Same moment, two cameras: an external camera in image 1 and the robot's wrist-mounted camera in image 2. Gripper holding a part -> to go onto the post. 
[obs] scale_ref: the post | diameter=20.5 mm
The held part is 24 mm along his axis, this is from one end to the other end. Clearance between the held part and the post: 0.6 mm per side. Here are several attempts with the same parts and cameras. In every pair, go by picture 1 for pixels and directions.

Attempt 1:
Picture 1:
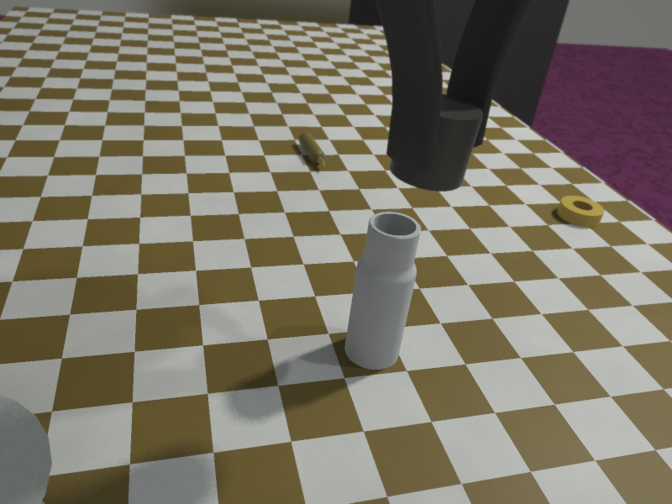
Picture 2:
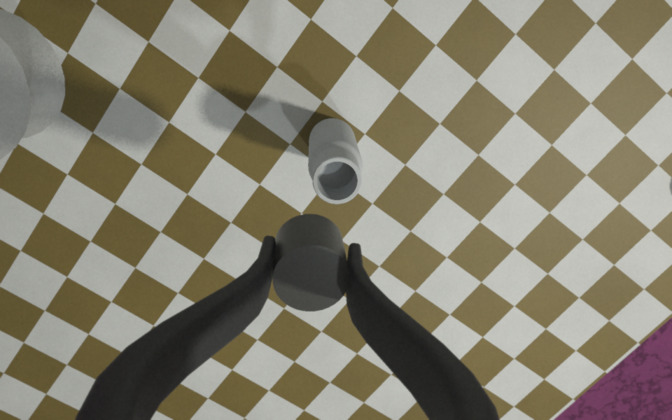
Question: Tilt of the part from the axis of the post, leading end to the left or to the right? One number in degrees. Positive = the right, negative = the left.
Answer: -3

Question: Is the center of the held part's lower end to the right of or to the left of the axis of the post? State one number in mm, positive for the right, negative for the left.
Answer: 7

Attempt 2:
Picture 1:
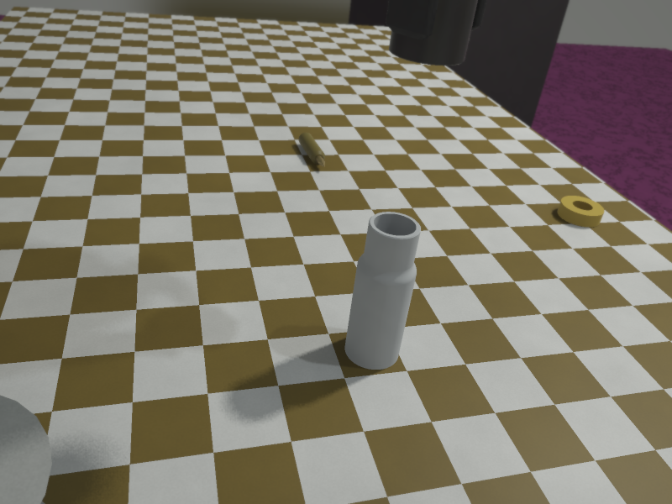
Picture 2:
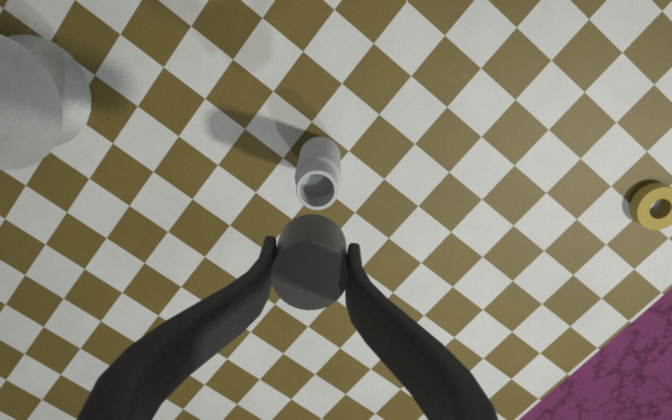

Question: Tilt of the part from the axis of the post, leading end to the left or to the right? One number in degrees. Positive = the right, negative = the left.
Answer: 0

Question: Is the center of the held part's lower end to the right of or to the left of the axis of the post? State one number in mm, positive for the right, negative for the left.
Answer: 0

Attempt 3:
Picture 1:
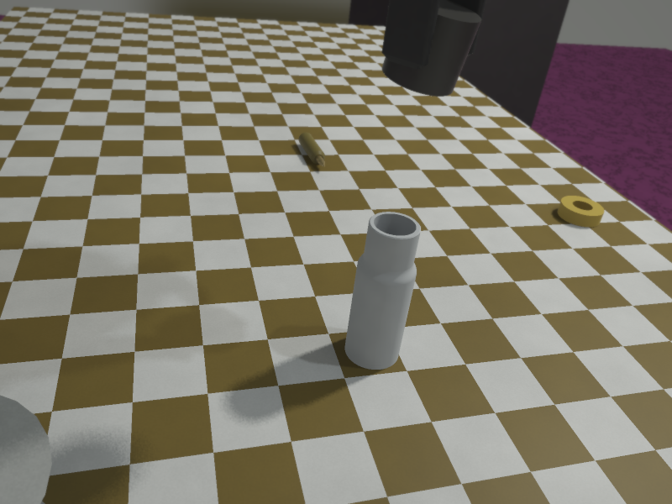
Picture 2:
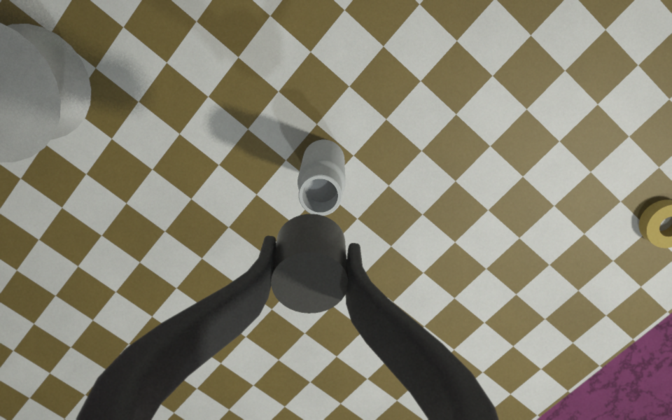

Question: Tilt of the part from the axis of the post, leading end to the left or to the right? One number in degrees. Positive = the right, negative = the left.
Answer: -10

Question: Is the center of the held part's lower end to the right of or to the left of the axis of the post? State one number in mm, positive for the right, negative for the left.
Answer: -1
